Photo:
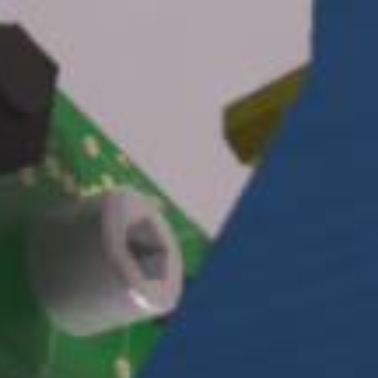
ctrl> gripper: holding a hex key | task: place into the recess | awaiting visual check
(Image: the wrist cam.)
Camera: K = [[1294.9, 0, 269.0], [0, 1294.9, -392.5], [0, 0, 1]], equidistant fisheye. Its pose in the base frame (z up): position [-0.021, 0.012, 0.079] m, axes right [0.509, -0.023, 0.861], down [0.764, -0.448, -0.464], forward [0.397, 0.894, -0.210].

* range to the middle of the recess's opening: 11.3 cm
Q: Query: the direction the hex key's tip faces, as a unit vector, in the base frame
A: [0.08, -0.06, -0.99]
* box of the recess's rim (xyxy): [125, 213, 167, 281]
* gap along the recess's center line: 11.5 mm
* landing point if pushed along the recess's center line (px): (122, 183)
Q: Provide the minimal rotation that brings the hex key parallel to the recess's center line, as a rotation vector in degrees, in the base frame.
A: [3, 5, 0]
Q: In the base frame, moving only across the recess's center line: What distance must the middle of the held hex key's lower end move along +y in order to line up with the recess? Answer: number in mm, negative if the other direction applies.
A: -4.3
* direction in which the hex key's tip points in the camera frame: [-0.81, 0.55, 0.19]
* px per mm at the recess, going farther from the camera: 5.7
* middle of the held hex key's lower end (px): (239, 140)
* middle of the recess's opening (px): (146, 247)
